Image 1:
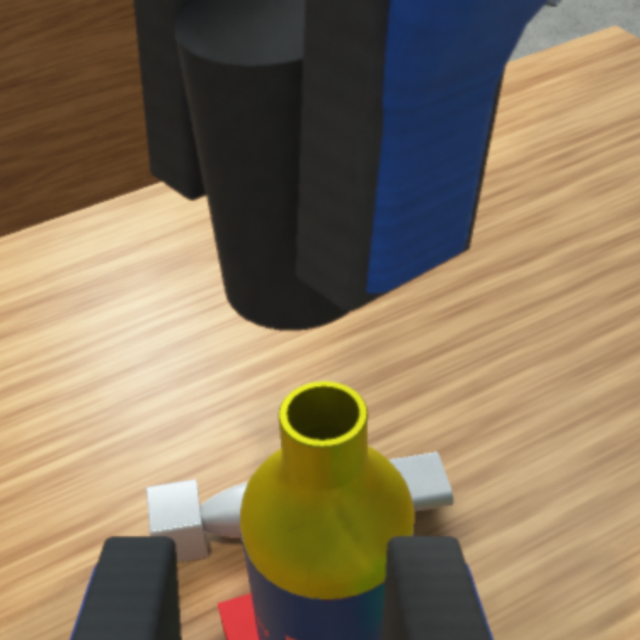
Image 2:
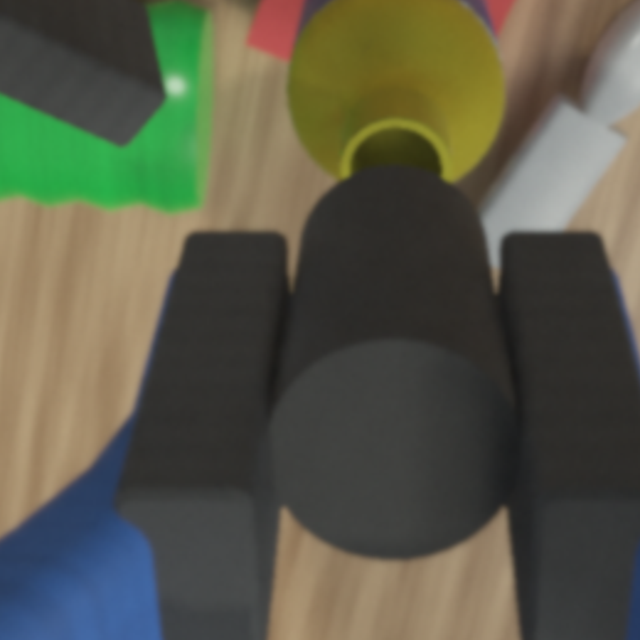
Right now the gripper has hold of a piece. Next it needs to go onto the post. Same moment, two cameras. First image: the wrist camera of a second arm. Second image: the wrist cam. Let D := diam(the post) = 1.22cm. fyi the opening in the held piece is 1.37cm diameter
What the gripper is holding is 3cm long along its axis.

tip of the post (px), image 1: (323, 412)
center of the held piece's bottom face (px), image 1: (297, 281)
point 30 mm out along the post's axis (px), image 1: (316, 230)
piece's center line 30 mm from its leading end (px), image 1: (269, 18)
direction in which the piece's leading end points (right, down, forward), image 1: [0.09, 0.63, 0.77]
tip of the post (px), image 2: (395, 170)
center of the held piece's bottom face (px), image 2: (393, 252)
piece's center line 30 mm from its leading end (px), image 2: (393, 452)
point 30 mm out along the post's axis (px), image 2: (396, 316)
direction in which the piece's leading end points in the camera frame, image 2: [0.00, -0.30, 0.95]
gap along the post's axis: 25 mm
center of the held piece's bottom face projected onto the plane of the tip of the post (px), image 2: (393, 141)
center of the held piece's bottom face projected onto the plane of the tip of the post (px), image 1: (305, 426)
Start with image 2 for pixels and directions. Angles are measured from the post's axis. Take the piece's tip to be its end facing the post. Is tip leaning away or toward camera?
away
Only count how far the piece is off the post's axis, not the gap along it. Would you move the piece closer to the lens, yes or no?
No
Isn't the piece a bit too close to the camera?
Yes
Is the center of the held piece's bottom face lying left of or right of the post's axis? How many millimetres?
0 mm
